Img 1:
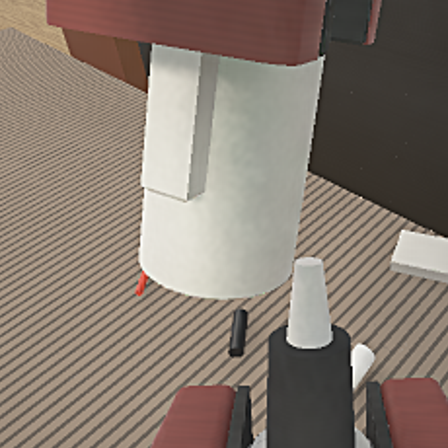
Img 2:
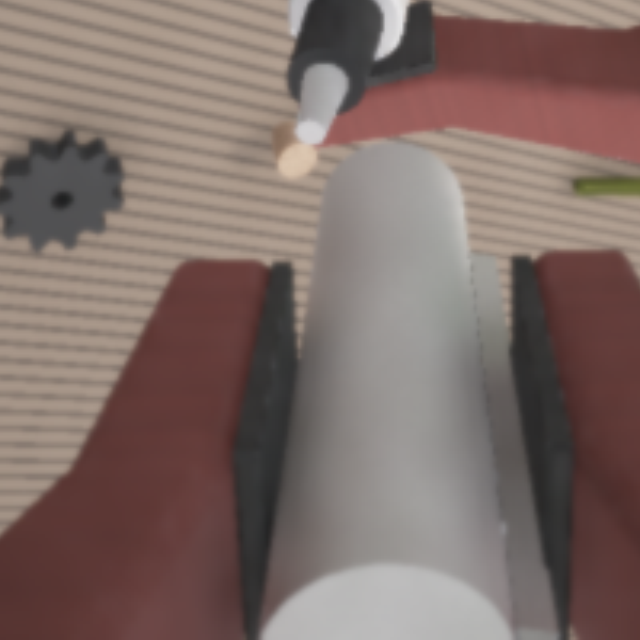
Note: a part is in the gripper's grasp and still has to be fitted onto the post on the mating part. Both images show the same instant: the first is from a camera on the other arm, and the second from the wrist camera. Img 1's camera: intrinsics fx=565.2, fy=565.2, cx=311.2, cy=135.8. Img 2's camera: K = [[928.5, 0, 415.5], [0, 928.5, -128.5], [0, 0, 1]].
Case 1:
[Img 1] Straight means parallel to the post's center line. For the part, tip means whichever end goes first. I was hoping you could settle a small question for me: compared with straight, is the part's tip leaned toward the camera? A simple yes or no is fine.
No
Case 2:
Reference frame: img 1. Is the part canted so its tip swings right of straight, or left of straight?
Left
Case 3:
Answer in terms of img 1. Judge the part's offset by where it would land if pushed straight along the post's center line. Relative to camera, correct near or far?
Far
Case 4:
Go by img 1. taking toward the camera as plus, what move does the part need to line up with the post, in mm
-6.0 mm
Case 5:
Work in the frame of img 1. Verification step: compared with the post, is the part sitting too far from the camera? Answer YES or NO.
NO
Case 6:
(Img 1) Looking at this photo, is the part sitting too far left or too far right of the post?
It's sitting too far left.
